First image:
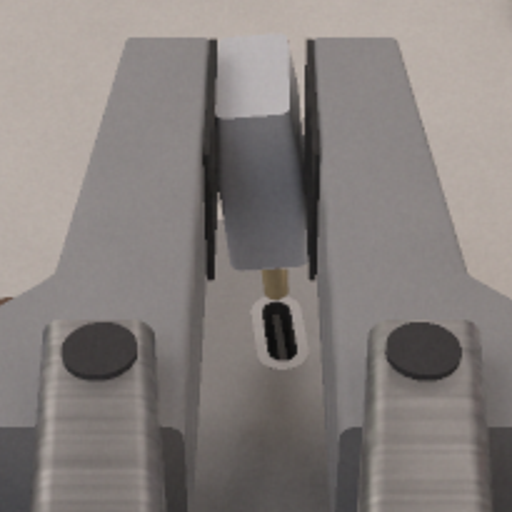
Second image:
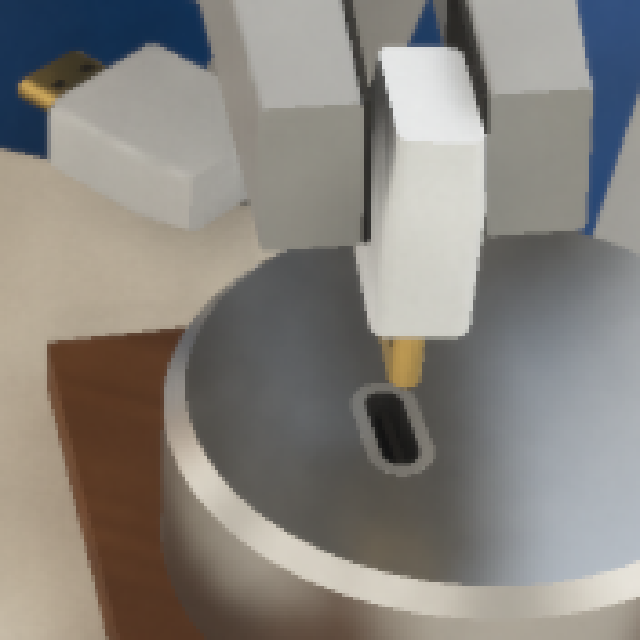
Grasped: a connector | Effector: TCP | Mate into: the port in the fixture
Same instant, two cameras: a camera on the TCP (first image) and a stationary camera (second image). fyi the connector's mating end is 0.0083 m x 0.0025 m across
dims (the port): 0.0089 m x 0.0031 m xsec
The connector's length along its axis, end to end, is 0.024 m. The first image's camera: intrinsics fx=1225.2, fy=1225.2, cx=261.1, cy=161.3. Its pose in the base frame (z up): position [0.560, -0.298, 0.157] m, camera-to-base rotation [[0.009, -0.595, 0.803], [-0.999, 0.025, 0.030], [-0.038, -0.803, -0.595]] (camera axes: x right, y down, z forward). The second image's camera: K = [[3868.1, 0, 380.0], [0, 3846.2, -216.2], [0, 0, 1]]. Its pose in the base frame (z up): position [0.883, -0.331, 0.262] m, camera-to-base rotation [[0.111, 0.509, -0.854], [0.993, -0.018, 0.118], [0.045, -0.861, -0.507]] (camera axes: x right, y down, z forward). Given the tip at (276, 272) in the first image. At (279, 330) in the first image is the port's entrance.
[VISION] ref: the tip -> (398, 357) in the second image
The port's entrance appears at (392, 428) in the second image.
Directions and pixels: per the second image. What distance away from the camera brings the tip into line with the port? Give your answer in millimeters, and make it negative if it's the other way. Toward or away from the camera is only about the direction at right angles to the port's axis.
+1

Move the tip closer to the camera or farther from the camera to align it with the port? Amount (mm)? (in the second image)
Farther, 1 mm

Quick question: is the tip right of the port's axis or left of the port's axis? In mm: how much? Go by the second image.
0 mm

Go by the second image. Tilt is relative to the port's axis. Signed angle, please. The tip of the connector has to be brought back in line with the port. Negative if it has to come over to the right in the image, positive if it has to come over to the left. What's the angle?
-3°

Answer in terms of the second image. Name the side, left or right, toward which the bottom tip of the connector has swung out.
left

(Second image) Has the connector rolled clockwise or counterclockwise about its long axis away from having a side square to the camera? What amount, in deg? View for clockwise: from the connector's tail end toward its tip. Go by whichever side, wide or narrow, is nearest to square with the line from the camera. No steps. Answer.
Counterclockwise, 12°

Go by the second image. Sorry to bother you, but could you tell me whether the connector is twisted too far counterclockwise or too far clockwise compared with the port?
Clockwise

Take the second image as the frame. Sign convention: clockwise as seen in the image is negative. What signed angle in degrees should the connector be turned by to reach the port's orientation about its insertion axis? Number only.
6
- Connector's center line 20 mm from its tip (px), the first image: (257, 112)
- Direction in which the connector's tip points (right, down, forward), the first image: [0.09, 0.78, 0.62]
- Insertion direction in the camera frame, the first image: [0.04, 0.80, 0.59]
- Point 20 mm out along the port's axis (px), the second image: (404, 222)
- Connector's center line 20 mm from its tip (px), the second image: (425, 140)
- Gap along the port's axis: 8 mm
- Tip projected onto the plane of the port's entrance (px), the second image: (394, 433)
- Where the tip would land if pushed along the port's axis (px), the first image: (278, 326)
